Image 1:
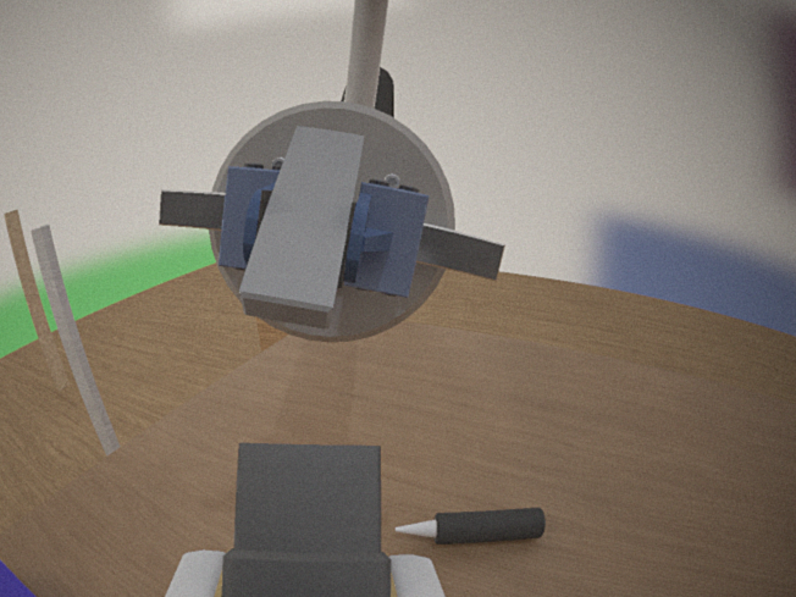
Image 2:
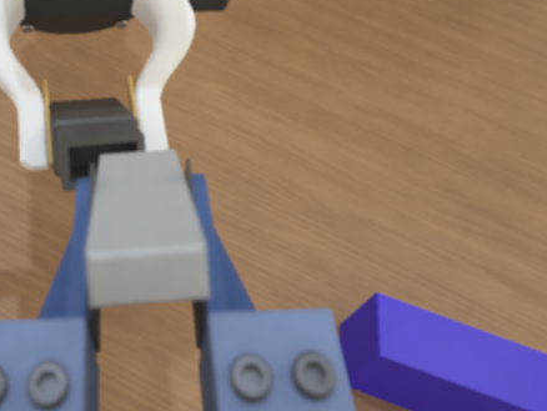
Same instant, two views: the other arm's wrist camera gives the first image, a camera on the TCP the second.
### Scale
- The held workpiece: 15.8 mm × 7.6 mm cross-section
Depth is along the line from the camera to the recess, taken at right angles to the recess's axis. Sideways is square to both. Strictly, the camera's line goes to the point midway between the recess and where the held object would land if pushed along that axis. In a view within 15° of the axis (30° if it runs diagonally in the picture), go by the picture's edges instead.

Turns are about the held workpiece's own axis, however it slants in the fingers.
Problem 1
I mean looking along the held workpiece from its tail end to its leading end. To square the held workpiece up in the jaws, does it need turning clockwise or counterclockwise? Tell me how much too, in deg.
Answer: 2° clockwise
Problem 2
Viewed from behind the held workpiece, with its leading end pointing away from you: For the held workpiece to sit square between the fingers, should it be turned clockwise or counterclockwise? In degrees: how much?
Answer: 2° clockwise
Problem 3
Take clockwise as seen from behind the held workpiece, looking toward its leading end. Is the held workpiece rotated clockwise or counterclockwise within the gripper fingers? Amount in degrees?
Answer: 2° counterclockwise
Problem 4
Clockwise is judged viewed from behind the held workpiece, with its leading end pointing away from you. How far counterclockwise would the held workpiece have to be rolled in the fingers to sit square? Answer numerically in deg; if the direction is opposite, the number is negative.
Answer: -2
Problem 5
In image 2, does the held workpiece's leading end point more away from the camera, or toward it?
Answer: Away
